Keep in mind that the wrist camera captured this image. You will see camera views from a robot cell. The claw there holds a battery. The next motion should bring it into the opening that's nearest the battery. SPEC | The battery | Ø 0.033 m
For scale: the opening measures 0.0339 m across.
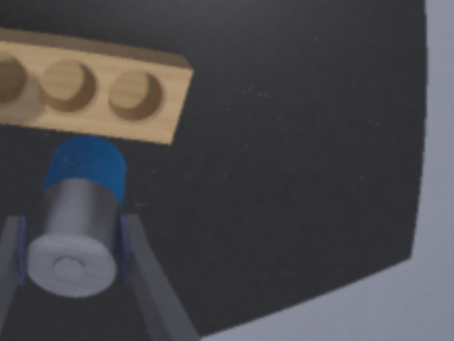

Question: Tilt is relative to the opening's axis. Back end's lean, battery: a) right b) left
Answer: b
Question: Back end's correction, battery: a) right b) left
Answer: a
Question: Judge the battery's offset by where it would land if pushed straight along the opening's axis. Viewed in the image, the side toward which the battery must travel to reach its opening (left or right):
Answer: Left
